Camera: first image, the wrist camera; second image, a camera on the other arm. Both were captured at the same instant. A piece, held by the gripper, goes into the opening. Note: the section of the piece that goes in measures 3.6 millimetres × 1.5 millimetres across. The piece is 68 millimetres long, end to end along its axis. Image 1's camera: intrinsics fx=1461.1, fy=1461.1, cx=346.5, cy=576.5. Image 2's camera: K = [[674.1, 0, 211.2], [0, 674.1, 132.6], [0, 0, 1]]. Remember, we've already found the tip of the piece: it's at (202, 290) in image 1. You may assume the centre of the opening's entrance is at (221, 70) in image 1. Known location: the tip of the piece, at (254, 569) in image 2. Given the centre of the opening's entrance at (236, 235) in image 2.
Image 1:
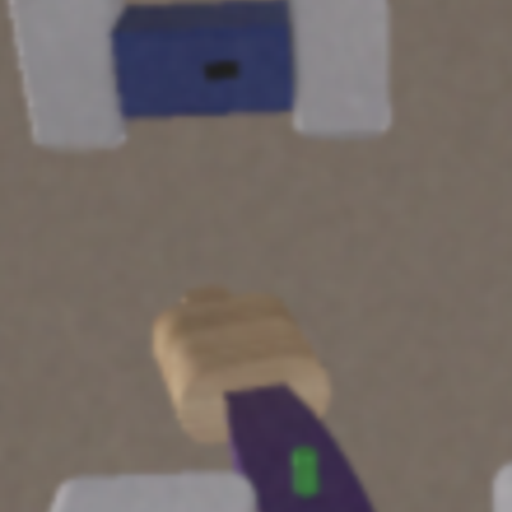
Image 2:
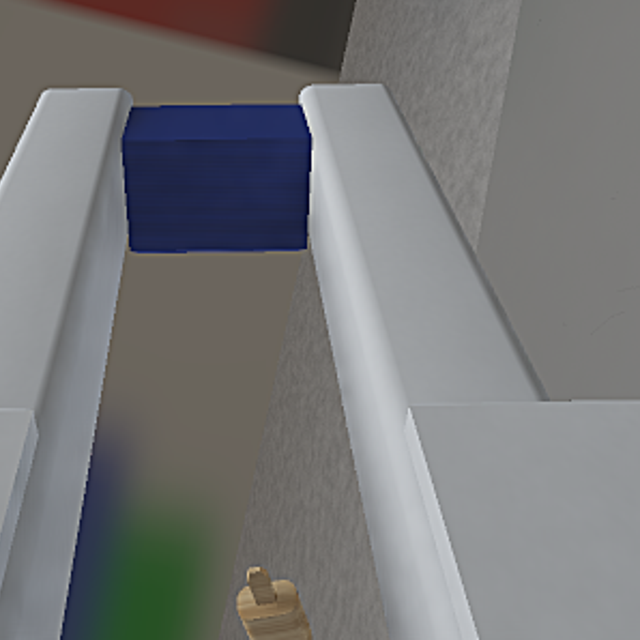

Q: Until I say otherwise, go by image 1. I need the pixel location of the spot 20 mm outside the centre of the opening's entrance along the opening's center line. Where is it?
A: (208, 117)
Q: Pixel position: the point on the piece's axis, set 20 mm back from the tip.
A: (252, 394)
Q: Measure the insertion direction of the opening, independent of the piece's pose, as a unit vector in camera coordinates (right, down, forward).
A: [0.00, -0.55, 0.84]
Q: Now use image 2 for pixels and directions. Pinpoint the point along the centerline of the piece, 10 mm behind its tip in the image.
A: (268, 603)
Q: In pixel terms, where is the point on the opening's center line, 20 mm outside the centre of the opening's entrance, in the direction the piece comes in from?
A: (236, 355)
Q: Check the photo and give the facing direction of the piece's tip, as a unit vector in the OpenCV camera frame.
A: [-0.27, -0.87, -0.41]
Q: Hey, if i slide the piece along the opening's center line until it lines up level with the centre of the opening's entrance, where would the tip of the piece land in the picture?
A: (259, 232)
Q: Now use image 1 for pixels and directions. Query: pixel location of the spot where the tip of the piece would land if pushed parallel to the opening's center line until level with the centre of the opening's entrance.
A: (247, 75)
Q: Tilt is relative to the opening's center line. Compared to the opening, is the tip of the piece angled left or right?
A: Left.
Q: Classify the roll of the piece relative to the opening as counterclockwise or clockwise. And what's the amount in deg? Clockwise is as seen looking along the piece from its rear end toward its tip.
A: Unclear from this view: somewhere between 18 degrees clockwise and 14 degrees counterclockwise. I'd look again from closer, or from another side.
